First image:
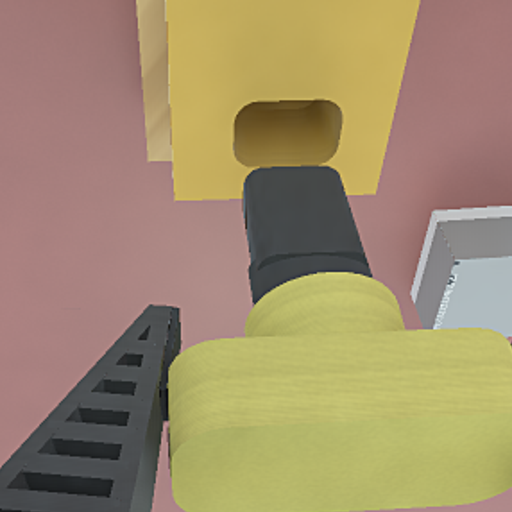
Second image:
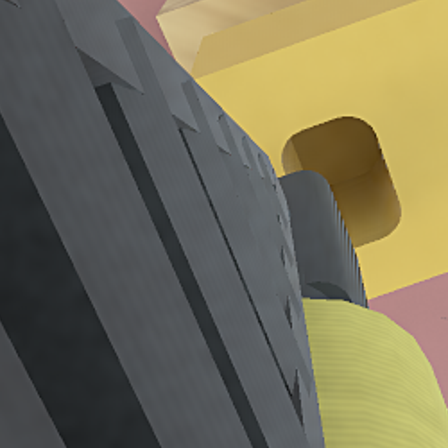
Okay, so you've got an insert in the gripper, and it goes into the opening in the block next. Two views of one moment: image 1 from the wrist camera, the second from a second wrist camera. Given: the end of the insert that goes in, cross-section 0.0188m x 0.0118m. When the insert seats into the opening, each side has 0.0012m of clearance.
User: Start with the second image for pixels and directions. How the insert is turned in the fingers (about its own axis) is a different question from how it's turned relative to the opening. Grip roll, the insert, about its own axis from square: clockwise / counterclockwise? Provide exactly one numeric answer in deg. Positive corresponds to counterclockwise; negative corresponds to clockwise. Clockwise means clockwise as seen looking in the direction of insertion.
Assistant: 0
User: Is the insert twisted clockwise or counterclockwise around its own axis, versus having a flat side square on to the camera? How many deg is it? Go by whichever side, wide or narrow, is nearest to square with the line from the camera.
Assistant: Counterclockwise, 15 degrees
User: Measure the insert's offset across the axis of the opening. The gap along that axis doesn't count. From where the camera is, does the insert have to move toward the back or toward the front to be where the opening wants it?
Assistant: front
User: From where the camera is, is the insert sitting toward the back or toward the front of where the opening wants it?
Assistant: back
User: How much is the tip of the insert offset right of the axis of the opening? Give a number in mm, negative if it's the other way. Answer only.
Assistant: -6.7
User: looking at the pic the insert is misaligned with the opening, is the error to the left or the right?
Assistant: to the left
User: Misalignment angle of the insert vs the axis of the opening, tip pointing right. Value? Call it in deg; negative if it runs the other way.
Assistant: 0
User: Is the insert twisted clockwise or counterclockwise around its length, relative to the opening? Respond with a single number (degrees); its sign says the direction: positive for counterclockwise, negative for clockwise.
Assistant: 0
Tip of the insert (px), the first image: (290, 191)
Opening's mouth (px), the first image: (287, 135)
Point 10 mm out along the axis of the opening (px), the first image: (294, 164)
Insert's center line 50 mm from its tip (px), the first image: (337, 391)
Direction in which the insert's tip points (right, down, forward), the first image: [-0.07, -0.78, 0.63]
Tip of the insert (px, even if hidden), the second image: (301, 233)
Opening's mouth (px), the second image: (343, 186)
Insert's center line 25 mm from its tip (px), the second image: (313, 362)
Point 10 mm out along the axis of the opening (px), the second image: (351, 221)
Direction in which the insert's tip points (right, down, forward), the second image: [-0.12, -0.37, 0.92]
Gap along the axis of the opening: 8.7 mm
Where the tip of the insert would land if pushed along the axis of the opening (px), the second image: (298, 202)
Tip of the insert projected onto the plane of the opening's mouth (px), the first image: (284, 165)
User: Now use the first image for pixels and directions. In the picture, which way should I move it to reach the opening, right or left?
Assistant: right
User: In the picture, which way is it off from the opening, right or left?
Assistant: left
